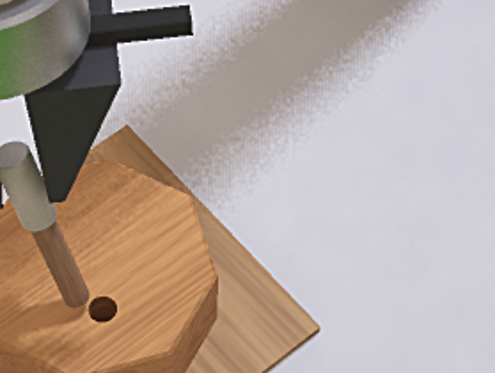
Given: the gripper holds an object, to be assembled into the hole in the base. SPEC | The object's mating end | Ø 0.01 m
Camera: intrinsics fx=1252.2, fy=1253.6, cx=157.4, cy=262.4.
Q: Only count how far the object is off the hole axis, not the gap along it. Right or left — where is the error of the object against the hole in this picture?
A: Left

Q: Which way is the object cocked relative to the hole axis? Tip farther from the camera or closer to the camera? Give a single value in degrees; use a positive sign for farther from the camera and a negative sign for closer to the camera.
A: -16

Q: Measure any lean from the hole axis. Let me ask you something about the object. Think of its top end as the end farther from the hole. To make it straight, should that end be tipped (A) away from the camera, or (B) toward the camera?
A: B

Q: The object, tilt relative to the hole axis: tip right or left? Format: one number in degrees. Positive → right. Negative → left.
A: +9

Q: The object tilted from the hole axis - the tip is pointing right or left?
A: right

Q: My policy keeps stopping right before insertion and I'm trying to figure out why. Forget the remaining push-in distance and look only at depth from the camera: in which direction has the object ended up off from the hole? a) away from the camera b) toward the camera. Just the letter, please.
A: a

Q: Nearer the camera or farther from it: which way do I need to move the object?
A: Nearer the camera.

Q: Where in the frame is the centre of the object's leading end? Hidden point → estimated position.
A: (78, 299)

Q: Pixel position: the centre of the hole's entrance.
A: (102, 309)

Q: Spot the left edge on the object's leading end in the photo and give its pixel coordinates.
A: (69, 302)

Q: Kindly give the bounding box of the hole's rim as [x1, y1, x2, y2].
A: [88, 296, 117, 322]

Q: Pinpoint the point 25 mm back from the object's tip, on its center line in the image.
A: (58, 257)

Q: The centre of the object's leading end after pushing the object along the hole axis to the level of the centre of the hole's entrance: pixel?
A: (79, 304)

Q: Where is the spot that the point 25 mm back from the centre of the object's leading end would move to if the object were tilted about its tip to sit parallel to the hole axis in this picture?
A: (71, 269)

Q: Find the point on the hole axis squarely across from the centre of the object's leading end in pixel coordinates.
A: (101, 304)
